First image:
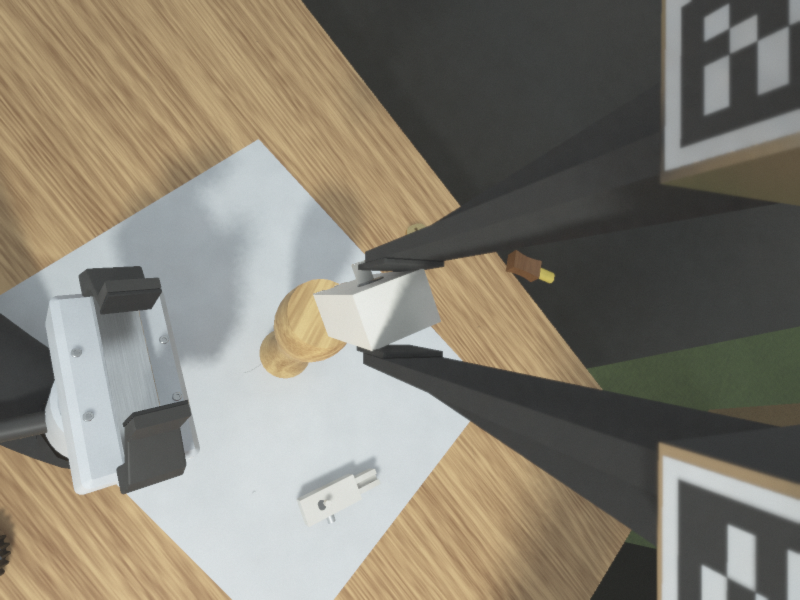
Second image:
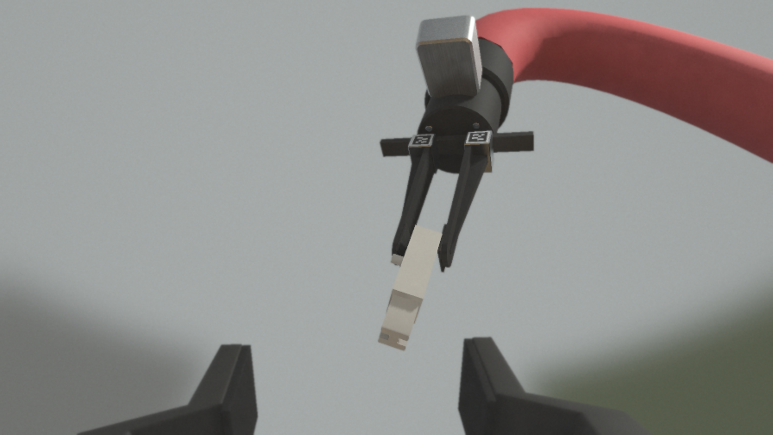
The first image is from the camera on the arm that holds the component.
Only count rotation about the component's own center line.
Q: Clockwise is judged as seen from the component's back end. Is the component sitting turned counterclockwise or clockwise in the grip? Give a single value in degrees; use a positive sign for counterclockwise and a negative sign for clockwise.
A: +21.5
